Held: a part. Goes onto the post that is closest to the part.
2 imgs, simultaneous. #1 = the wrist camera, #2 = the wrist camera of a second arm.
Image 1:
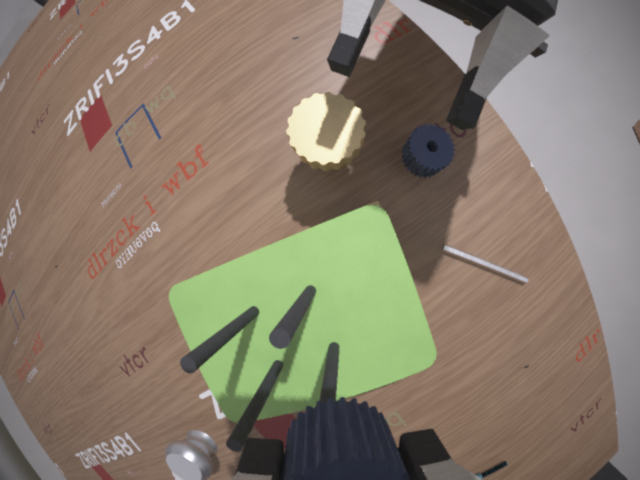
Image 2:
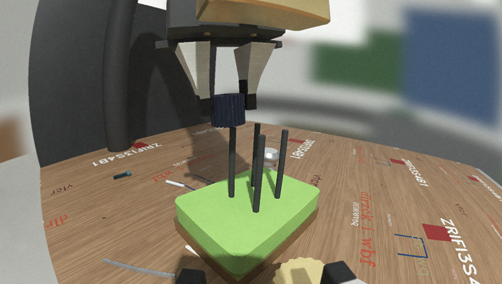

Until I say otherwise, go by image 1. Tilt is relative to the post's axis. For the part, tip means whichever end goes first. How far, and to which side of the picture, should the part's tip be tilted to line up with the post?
6° to the right
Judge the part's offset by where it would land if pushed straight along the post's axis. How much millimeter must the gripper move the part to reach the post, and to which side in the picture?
4.3 mm to the left
